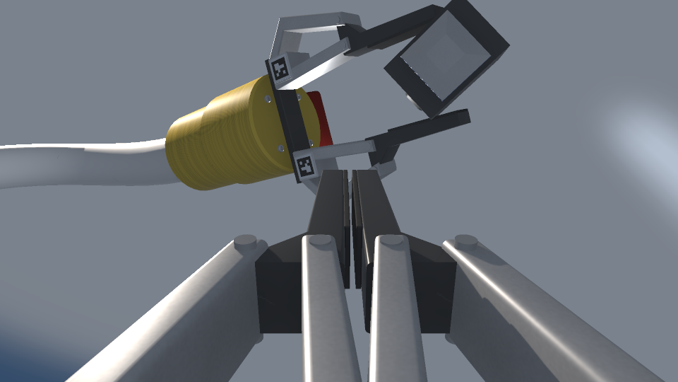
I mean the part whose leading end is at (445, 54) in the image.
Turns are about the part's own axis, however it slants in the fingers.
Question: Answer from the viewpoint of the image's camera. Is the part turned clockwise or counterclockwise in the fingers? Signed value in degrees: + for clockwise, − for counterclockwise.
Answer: -29
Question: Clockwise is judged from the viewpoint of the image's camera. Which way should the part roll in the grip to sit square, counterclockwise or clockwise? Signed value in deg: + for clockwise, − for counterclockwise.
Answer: 29
